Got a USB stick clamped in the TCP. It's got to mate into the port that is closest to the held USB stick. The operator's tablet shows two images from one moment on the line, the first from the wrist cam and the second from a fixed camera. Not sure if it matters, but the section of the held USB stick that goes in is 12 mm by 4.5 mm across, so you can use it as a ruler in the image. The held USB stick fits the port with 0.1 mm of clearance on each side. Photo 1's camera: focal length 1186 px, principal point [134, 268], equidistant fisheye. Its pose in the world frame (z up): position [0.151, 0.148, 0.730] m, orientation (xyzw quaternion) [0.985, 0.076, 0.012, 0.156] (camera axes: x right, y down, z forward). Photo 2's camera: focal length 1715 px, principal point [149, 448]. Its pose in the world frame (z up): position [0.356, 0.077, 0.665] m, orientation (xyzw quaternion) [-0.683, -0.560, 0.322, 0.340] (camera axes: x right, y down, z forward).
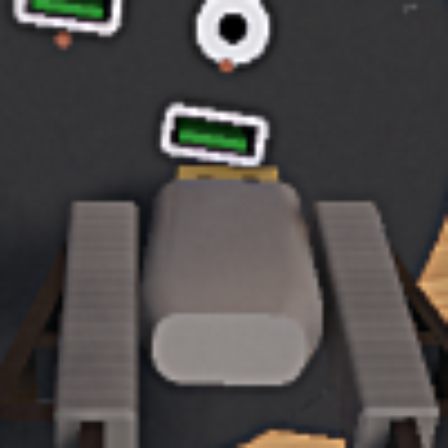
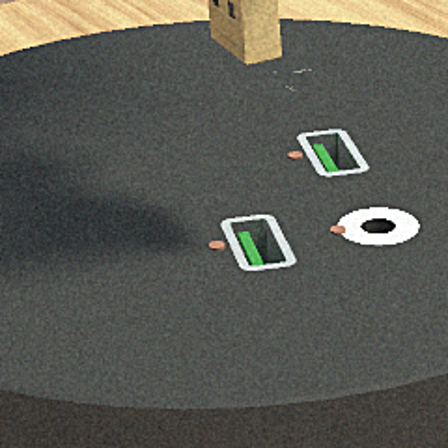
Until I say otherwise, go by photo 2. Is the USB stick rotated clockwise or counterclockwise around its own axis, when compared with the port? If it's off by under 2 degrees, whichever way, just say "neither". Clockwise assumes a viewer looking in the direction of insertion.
counterclockwise

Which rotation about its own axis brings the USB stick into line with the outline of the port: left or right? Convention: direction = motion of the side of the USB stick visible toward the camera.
left

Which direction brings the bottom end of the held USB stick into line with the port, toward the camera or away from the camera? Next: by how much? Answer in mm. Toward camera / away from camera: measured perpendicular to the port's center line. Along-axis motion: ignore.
0 mm

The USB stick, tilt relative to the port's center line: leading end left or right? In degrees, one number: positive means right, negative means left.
4

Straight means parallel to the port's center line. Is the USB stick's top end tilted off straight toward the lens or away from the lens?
Away from the lens, 3 degrees.

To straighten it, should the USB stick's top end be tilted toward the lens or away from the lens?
Toward the lens, 3 degrees.

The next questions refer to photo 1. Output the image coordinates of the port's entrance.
[214, 135]

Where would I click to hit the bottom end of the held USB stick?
[227, 184]

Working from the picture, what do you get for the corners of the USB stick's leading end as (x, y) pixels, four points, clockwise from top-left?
[177, 165], [277, 167], [275, 203], [177, 200]

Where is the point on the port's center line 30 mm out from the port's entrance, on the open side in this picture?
[230, 187]

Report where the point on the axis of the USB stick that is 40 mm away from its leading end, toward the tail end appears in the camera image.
[229, 308]

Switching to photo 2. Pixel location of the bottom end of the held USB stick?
[246, 48]

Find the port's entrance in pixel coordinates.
[257, 242]

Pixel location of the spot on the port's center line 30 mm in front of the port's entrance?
[251, 9]

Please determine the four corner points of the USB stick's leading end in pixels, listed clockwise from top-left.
[210, 38], [246, 31], [283, 58], [246, 66]

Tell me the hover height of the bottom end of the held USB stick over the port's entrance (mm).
25 mm

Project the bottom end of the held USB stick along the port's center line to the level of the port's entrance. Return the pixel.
[251, 243]

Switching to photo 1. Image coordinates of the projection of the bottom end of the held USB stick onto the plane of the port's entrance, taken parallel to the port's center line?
[213, 141]

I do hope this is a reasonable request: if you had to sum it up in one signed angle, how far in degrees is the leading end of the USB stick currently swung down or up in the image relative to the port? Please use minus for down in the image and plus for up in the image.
+2°

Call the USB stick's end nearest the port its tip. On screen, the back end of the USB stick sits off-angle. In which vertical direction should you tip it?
Up
